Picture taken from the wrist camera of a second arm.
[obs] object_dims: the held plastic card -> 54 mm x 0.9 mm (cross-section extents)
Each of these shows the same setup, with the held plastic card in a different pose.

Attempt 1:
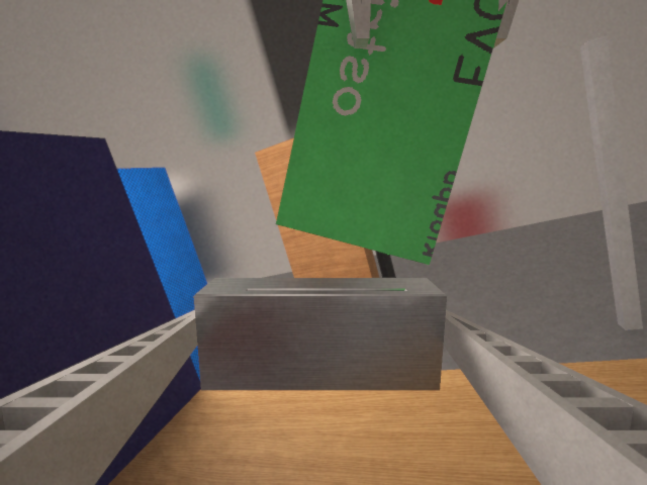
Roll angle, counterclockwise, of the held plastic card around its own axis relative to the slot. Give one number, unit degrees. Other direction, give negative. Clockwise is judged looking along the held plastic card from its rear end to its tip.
-12.6
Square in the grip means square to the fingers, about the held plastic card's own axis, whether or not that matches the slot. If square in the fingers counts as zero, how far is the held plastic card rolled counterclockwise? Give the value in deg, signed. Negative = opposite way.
-12.4
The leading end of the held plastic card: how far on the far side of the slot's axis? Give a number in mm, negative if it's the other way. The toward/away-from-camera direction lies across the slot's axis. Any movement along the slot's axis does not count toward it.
1.7
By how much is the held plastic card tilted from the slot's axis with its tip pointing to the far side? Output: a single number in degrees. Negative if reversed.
-2.1
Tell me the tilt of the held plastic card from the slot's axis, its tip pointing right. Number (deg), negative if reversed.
-13.2
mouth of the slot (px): x=326, y=289
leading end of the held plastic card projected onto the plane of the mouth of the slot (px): x=348, y=288

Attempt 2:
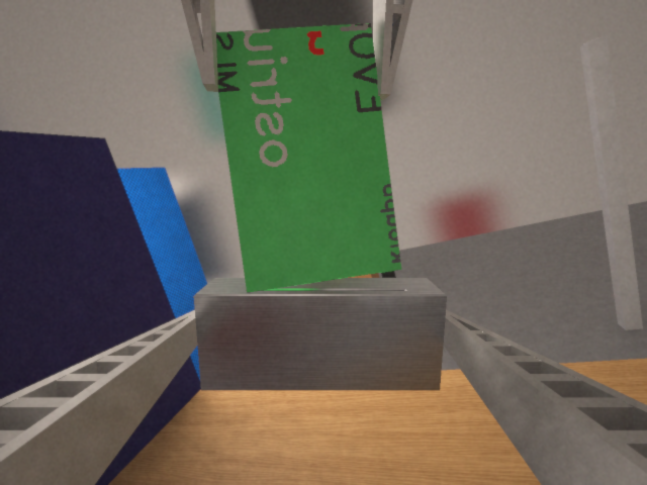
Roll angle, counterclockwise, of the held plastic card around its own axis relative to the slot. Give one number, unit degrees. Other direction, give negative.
7.0
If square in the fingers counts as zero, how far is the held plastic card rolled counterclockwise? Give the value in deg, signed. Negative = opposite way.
-4.2
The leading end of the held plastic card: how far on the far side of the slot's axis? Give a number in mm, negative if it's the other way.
0.2
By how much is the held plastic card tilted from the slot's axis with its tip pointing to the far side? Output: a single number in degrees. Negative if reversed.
-8.4
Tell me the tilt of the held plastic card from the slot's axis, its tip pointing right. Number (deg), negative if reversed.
7.6
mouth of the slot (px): x=326, y=289
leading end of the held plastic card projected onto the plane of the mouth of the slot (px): x=326, y=289

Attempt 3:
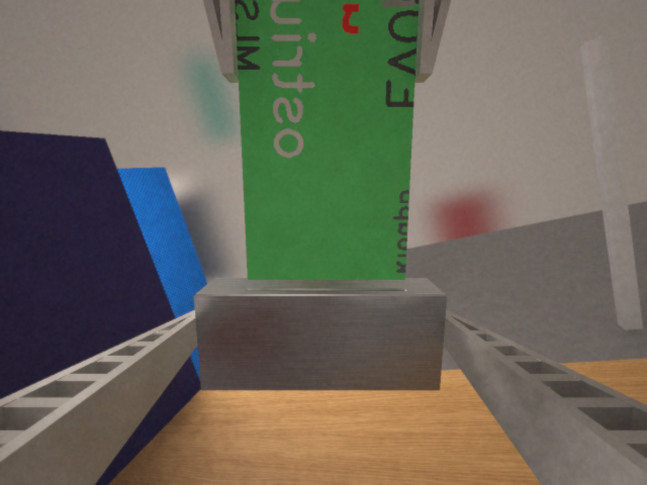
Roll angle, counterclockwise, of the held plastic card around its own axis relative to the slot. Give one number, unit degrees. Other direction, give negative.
0.0
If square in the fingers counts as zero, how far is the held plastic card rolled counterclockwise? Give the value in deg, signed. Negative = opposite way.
0.0
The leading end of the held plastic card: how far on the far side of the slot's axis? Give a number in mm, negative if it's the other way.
0.0
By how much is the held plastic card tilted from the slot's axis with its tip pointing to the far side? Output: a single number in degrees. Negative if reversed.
0.0
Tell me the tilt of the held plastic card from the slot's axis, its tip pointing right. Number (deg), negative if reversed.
0.0
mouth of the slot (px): x=326, y=289
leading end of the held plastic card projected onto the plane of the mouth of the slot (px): x=326, y=289
